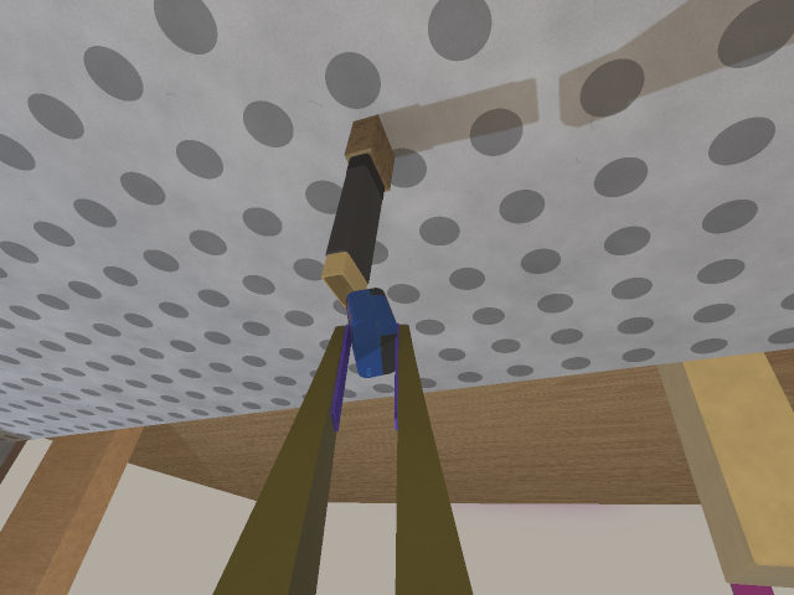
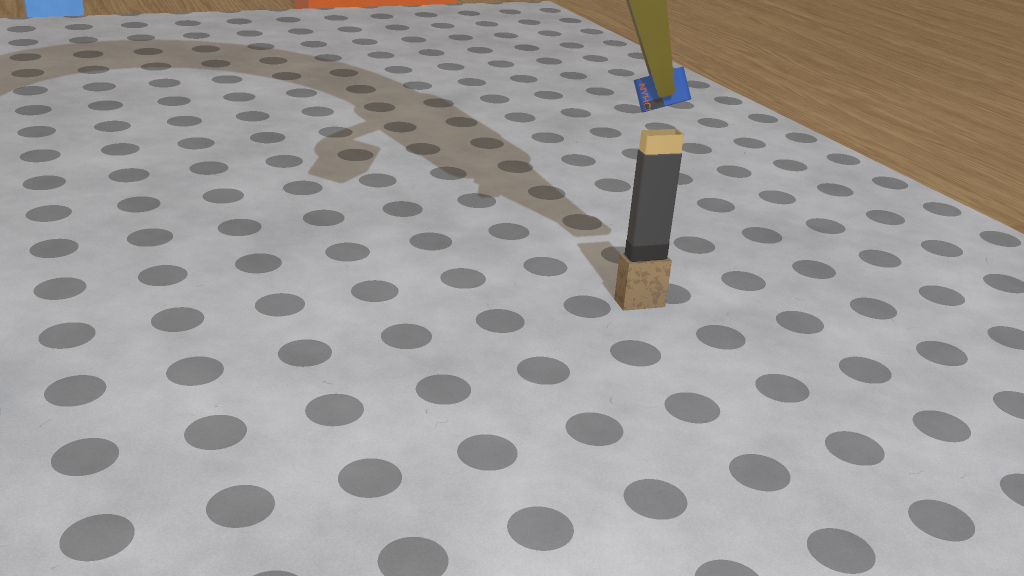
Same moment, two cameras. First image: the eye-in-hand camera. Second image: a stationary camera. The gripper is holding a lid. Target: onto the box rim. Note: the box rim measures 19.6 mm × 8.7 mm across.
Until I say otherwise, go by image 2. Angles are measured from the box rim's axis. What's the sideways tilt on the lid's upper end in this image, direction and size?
Left, 22°
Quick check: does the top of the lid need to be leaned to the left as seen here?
No.
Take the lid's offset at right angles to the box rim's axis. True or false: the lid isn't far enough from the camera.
False
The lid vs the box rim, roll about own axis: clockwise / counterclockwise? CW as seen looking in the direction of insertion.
clockwise
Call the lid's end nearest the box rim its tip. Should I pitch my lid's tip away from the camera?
Yes.
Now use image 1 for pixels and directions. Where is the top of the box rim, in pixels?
(343, 290)
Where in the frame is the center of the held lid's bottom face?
(367, 318)
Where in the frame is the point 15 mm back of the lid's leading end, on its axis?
(375, 346)
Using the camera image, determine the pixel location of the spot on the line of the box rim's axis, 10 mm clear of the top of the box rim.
(338, 313)
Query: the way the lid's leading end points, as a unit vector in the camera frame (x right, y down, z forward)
[-0.23, -0.54, 0.81]
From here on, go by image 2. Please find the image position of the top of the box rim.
(662, 132)
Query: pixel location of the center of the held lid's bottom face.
(666, 106)
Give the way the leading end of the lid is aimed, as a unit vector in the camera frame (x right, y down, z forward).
[0.26, 0.96, 0.12]
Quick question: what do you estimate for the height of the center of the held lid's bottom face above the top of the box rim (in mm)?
10.2 mm
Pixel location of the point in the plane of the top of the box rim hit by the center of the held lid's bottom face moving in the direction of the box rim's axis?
(663, 126)
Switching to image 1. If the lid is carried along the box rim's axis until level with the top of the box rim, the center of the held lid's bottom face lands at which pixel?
(371, 294)
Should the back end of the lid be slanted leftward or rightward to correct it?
It should be slanted leftward.
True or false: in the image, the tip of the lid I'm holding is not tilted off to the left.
False
